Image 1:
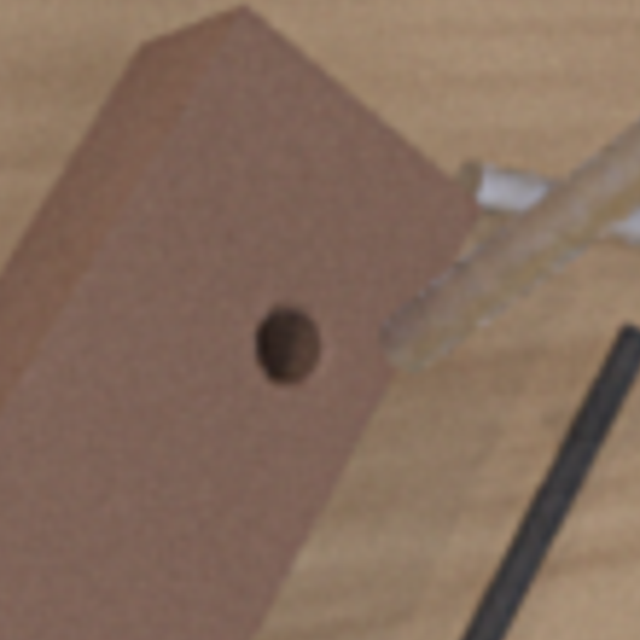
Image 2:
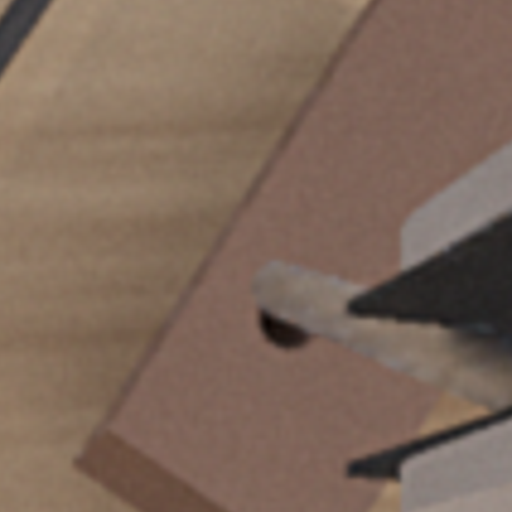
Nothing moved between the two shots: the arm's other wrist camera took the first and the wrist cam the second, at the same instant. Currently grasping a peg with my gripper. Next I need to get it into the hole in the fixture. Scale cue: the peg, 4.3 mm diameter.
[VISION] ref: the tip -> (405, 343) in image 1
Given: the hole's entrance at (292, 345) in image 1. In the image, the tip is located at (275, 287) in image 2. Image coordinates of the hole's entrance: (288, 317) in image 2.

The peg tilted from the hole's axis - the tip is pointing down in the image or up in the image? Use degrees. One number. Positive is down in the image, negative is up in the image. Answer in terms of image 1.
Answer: 23

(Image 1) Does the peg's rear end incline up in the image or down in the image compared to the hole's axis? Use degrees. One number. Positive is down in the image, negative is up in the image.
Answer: -23

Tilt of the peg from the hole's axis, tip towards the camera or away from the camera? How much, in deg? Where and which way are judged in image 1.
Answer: 3 deg towards

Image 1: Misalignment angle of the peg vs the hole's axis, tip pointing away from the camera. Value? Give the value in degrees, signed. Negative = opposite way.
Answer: -3

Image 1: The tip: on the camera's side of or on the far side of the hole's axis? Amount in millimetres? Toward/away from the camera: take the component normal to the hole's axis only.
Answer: 4 mm to the far side

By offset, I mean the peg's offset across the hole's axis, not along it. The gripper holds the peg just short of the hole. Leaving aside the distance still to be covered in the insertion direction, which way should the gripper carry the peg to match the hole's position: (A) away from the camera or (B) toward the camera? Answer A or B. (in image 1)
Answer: B
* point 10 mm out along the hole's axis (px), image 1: (368, 342)
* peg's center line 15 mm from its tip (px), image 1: (534, 245)
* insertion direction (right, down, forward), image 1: [-0.50, 0.00, 0.86]
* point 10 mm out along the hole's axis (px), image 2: (327, 283)
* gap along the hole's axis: 8 mm
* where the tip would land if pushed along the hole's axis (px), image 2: (245, 315)
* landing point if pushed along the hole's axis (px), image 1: (340, 346)
